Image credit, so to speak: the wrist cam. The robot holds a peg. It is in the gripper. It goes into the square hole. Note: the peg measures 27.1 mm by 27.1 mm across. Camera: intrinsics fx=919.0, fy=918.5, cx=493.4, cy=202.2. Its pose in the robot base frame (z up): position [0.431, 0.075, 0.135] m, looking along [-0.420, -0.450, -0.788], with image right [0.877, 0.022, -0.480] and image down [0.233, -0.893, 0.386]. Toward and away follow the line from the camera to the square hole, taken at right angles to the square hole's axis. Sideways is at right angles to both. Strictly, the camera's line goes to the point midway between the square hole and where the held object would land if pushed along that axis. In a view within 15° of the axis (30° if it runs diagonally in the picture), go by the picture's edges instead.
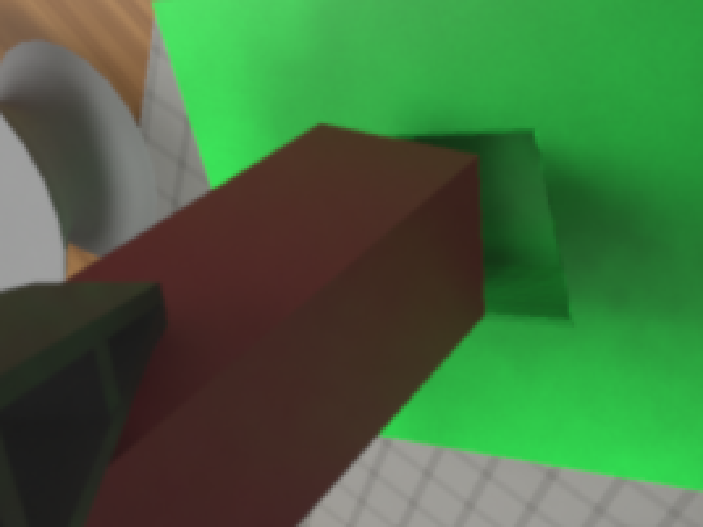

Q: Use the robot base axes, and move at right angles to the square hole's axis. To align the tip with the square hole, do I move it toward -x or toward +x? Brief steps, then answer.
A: Move toward the bottom of the picture ≈ 7.0 mm, along [0.71, -0.71, 0.00]
Move away from the viewer ≈ -0.8 mm, along [-0.71, -0.71, 0.00]
x: 7.0 × 0.71 + -0.8 × -0.71 = 5.5 mm
So: +x
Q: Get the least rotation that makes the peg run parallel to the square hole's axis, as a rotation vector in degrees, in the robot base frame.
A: [-4, -1, 0]
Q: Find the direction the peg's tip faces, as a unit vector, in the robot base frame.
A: [-0.01, 0.06, -1.00]
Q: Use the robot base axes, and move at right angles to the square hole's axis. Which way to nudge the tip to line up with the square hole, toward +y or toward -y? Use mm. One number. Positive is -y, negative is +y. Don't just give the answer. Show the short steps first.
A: Move toward the bottom of the picture ≈ 7.0 mm, along [0.71, -0.71, 0.00]
Move away from the viewer ≈ -0.8 mm, along [-0.71, -0.71, 0.00]
y: 7.0 × -0.71 + -0.8 × -0.71 = -4.4 mm
So: 4.4
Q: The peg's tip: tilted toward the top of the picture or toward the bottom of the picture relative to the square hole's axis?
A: up
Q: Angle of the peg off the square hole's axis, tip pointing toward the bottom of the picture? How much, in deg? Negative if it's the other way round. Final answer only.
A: -3
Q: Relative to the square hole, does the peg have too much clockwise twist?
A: Yes.
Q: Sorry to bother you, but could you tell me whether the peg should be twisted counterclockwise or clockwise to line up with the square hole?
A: Counterclockwise
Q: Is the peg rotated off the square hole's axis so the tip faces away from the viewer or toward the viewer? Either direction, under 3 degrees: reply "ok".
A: ok
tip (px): (403, 219)
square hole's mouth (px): (464, 229)
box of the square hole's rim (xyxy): [364, 133, 569, 322]
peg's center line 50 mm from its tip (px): (154, 429)
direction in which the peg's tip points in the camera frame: [0.47, -0.45, 0.76]
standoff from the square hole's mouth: 9.0 mm
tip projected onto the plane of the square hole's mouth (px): (434, 196)
